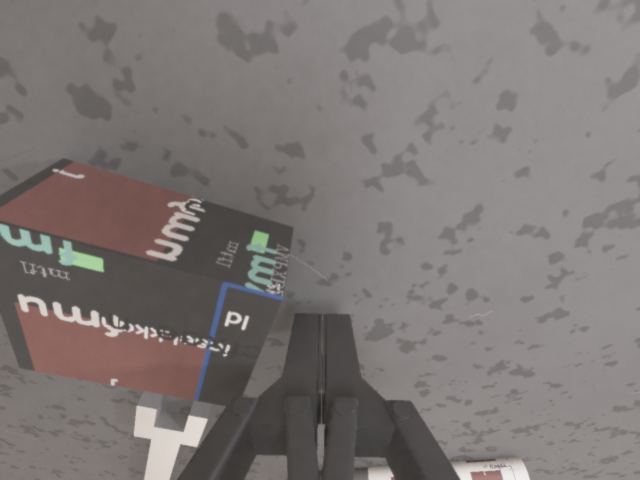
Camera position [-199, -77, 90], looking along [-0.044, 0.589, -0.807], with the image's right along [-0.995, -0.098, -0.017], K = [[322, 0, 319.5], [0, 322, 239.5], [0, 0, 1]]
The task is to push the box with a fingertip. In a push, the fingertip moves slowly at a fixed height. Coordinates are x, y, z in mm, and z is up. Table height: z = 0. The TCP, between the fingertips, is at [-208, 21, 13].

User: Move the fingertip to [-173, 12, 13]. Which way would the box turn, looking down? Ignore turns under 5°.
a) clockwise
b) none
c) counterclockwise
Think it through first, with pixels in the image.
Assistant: The push goes from [322, 331] to [227, 307].
In the image, it goes mostly left.
The center of mass is at [159, 296]. Projected to the push's height, it's at [163, 289].
The push's line passes through the center of mass.
Pushing left, through the center of mass, slides it with almost no turn.
Answer: b

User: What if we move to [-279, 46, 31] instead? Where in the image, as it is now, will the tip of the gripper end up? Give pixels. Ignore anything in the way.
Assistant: [498, 424]
